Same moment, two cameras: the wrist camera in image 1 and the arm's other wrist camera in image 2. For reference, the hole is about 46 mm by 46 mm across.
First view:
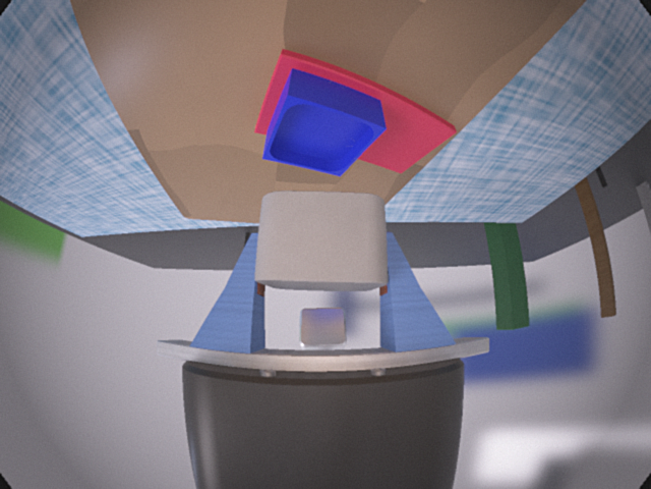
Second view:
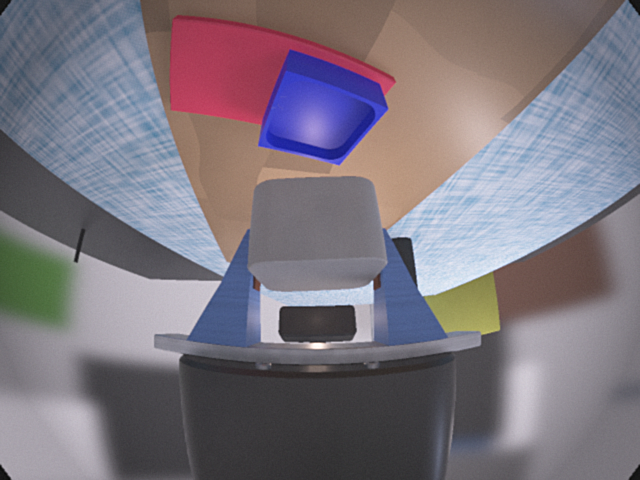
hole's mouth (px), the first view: [319, 143]
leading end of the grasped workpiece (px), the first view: [323, 215]
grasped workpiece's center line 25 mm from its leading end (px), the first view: [321, 275]
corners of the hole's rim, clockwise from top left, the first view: [290, 99], [381, 129], [338, 174], [266, 157]
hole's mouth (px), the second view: [318, 126]
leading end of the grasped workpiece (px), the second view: [314, 209]
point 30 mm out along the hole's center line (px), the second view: [319, 174]
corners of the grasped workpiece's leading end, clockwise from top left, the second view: [248, 179], [379, 175], [359, 230], [270, 233]
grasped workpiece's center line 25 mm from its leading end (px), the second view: [317, 267]
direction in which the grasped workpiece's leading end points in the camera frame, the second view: [-0.05, -0.92, 0.39]
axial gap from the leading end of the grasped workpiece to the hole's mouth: 44 mm
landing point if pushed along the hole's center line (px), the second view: [313, 134]
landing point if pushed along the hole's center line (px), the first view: [323, 135]
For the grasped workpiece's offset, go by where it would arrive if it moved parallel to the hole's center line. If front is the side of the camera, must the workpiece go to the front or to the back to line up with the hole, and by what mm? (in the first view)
To the back, 6 mm.
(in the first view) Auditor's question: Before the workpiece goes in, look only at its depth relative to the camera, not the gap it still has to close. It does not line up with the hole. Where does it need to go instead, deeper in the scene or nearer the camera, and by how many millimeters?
Deeper in the scene, 6 mm
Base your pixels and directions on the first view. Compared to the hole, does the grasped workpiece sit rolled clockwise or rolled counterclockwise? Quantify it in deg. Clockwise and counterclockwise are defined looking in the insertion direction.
counterclockwise, 23.4°
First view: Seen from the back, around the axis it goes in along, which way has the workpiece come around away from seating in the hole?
Counterclockwise
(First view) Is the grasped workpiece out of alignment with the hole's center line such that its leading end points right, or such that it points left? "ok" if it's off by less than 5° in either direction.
ok
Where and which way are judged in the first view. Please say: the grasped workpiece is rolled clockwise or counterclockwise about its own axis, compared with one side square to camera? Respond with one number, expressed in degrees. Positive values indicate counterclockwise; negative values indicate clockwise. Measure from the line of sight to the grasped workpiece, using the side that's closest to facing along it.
0.4
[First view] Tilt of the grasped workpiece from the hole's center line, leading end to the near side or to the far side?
near side
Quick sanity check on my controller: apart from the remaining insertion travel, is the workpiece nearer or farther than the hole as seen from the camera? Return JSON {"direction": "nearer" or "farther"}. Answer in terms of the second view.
{"direction": "farther"}
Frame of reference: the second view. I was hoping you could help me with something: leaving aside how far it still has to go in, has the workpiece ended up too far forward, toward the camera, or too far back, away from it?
back
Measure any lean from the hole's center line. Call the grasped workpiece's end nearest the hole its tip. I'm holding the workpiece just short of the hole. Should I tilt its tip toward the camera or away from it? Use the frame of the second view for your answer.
Toward the camera.
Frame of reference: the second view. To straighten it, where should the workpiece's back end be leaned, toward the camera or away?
It should be leaned away from the camera.
